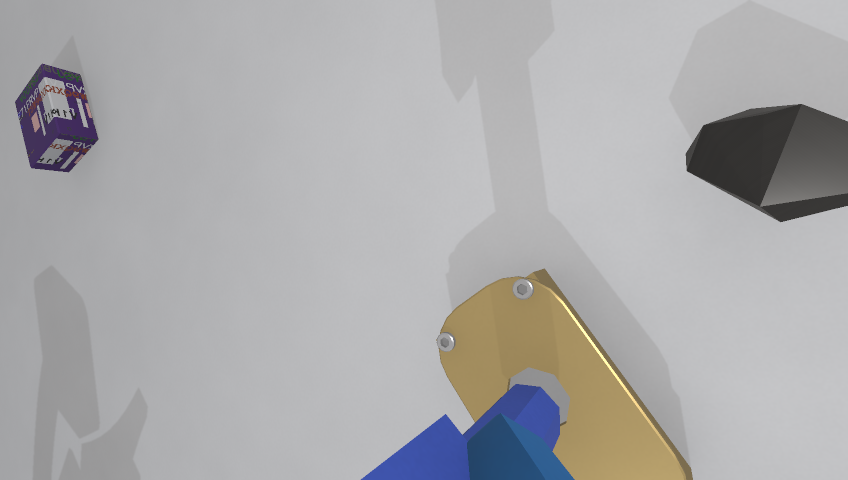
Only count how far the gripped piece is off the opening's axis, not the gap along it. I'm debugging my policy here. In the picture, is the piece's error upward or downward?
Downward

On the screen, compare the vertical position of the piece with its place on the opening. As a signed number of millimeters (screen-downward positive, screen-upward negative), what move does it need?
-1 mm

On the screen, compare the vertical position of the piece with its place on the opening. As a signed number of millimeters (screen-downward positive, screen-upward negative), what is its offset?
+1 mm

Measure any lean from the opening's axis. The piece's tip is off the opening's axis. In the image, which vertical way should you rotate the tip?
Up

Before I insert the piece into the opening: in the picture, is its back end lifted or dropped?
Lifted
